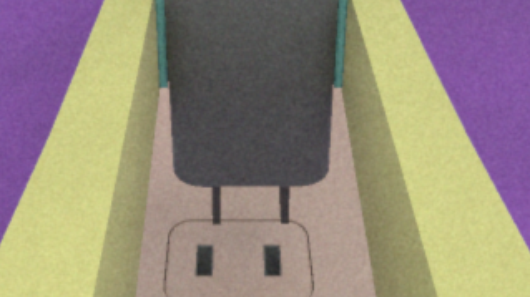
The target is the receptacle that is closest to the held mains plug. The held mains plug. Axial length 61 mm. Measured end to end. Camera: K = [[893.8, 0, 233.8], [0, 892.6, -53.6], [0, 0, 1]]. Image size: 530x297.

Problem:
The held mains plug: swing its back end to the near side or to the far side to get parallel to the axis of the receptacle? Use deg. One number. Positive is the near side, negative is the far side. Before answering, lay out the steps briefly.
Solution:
If it were straight, the held mains plug would be seen about 48° from end-on
It's seen about 46° from end-on
Its back end leans 48 - 46 = 2° to the near side, so its bottom points to the far side
Answer: -2
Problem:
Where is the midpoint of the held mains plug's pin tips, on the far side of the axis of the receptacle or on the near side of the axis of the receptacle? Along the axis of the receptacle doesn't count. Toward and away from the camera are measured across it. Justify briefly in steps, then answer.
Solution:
Bottom at (250, 213), receptacle at (238, 259)
Gap along the axis ≈ 6.9 mm
Pushed straight in, it lands at (250, 241)
Its miss has a component of 18.5 px to the far side
Scale that way ≈ 3.85 px/mm
Offset = 18.5 / 3.85 = 4.8 mm
Answer: Far side
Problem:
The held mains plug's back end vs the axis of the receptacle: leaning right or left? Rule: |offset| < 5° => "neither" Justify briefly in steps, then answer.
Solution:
Bottom at (250, 213)
30 mm back along its center line: (250, 84)
If it were straight, that would be at (251, 80)
The difference has a component of 1.4 px left
At about 5.74 px/mm, that's 1.4 / 5.74 = 0.2 mm
Its back end leans asin(0.2 / 30) = 0° that way
Answer: neither
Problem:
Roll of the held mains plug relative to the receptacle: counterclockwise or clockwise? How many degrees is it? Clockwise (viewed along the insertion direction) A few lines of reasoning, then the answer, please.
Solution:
Across its bottom, its midline runs from (212, 213) to (287, 213)
Matched to the receptacle, that would run from (212, 213) to (287, 213)
So it's rolled about 0°
Answer: 0°
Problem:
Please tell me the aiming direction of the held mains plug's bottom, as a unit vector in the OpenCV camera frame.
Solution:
[0.01, 0.89, 0.46]
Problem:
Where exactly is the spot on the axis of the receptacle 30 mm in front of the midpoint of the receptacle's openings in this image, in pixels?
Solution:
(238, 129)
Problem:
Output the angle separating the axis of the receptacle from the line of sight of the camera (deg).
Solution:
46°
